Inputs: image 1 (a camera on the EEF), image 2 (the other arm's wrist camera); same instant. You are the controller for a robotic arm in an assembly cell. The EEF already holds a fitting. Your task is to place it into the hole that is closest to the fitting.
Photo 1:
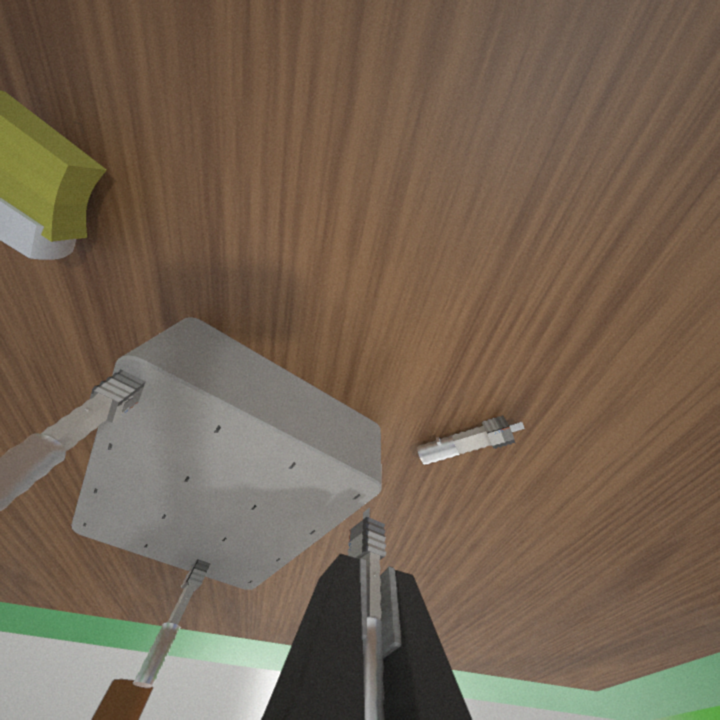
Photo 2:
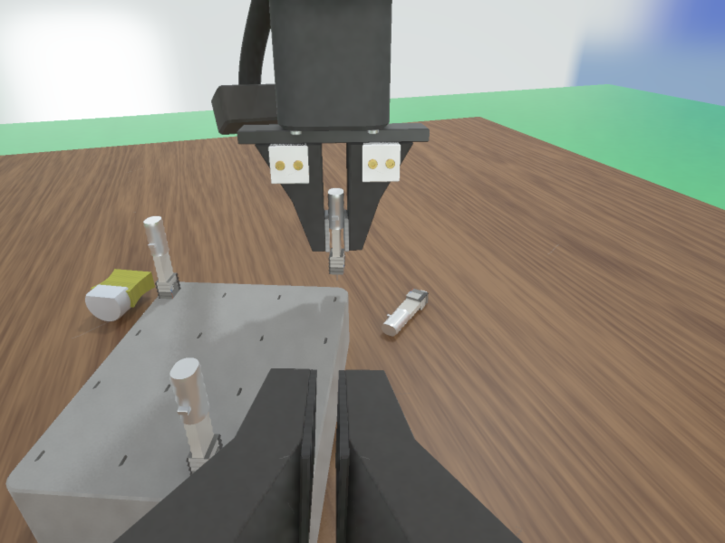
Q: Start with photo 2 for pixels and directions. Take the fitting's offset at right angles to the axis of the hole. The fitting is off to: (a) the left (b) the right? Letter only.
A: b
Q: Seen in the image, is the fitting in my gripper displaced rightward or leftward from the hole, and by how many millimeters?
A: Rightward, 1.5 mm
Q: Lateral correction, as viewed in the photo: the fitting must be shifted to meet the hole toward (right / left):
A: Left
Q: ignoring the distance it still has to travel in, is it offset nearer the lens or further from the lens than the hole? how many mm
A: further from the lens, 6.8 mm
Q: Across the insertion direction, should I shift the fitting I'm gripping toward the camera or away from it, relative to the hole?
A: I should shift it toward the camera.
